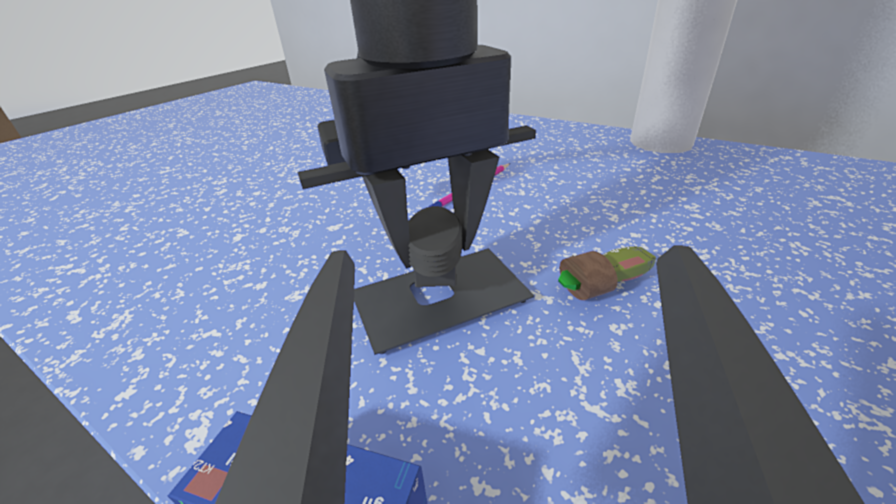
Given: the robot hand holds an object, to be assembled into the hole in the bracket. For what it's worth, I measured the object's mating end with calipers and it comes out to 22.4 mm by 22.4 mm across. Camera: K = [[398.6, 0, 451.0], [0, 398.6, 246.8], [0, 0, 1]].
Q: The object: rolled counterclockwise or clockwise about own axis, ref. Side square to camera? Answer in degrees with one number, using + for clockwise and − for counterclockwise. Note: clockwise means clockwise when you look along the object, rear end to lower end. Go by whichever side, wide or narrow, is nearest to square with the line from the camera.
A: 4
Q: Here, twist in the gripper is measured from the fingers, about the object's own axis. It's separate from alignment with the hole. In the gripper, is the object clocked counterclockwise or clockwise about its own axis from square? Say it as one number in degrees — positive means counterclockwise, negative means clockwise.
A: -24
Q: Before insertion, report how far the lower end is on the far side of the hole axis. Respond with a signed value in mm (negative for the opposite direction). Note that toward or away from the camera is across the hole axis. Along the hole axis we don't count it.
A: 1
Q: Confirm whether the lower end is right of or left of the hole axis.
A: right
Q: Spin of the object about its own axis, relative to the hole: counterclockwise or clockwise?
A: clockwise
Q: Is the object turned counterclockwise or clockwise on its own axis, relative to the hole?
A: clockwise
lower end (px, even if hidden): (436, 277)
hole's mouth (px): (431, 289)
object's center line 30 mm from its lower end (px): (433, 240)
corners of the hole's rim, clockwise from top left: (407, 284), (441, 273), (456, 294), (420, 307)
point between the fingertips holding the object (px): (435, 255)
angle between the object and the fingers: 0 degrees
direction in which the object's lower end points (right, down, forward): [0.04, 0.82, 0.58]
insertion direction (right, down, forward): [0.04, 0.82, 0.57]
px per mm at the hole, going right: 1.5
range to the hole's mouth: 27.0 cm
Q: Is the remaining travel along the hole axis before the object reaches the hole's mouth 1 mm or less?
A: no
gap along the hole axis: 9 mm
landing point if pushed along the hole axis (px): (437, 287)
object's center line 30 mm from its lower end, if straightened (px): (434, 239)
